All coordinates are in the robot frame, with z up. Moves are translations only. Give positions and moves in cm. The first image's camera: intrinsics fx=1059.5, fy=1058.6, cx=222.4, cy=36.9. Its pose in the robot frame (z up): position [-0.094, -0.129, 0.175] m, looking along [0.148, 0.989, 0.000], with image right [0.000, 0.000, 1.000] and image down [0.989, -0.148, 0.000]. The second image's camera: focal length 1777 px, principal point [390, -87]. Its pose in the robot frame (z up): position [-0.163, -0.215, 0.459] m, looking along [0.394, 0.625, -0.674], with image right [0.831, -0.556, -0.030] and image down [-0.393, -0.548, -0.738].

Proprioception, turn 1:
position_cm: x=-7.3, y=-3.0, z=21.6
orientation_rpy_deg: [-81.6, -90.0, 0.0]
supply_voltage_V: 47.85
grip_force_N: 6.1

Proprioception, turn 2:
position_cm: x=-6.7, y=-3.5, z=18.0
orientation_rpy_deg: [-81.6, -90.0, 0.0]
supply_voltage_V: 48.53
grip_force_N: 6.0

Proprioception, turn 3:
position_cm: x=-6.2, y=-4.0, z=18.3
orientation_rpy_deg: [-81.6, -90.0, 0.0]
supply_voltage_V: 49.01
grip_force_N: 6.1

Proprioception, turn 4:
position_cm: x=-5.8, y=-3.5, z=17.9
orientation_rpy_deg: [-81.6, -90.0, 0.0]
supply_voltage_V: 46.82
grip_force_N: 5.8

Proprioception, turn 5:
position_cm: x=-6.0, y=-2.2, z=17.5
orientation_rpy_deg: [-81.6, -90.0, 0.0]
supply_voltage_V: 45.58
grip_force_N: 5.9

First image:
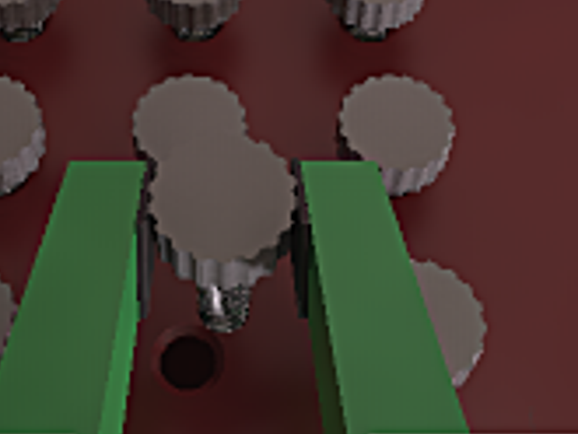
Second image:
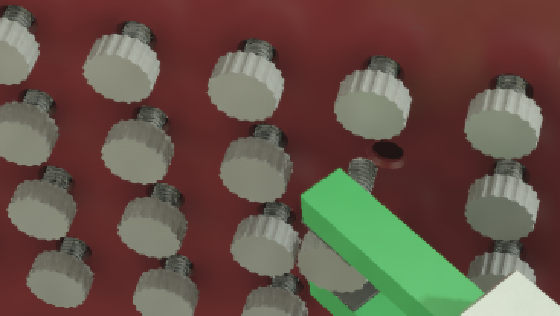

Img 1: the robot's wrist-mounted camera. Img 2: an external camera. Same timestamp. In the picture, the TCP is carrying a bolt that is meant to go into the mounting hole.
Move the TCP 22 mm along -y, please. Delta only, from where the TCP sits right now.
x=0.0, y=-2.2, z=0.0
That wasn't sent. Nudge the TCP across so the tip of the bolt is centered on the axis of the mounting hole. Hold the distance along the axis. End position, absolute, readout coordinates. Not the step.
x=-5.8, y=-2.4, z=17.1
